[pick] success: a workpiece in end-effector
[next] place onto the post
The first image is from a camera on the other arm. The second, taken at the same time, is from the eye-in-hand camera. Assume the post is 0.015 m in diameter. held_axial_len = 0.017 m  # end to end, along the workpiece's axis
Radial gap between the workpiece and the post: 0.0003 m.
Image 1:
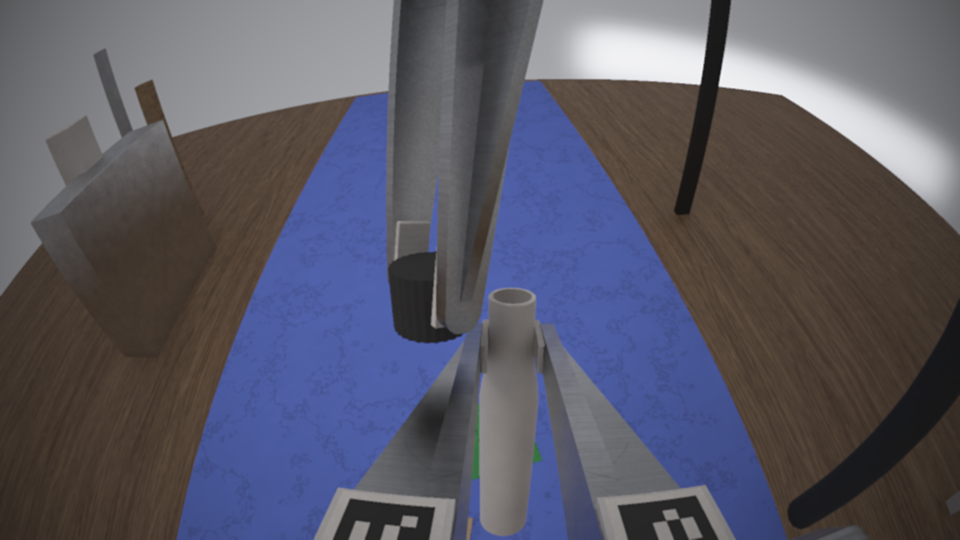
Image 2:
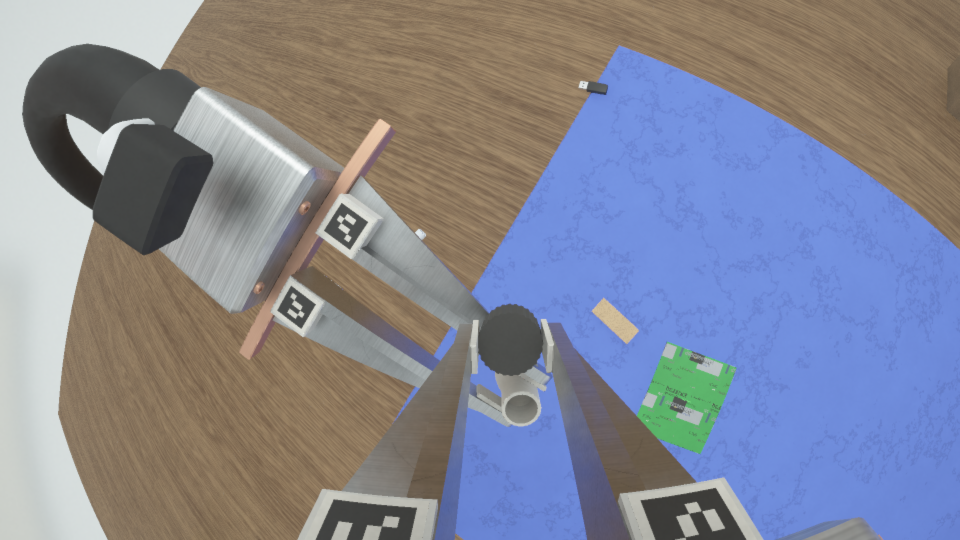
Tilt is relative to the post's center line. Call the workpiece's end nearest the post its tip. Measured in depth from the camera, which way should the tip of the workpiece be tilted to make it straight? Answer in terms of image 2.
Toward the camera

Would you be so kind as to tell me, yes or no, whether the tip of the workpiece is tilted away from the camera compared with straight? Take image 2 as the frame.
Yes

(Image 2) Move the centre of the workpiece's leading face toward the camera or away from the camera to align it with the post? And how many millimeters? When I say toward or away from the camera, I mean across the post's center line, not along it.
Away, 30.8 mm

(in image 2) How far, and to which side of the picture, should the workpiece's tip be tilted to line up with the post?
2° to the left

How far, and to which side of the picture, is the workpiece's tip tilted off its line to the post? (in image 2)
2° to the right
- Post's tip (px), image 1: (512, 296)
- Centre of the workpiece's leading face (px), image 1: (432, 323)
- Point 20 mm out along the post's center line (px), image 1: (513, 233)
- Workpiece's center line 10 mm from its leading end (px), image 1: (430, 289)
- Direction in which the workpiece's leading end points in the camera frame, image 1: [0.01, 0.93, 0.36]
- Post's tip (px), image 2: (521, 409)
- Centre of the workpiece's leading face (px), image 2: (510, 332)
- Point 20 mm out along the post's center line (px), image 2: (524, 435)
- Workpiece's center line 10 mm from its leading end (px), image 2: (510, 339)
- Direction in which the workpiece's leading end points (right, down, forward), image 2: [0.08, -0.09, 0.99]
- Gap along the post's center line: 0.6 mm
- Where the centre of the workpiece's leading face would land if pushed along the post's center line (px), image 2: (510, 332)
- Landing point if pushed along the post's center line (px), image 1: (432, 325)
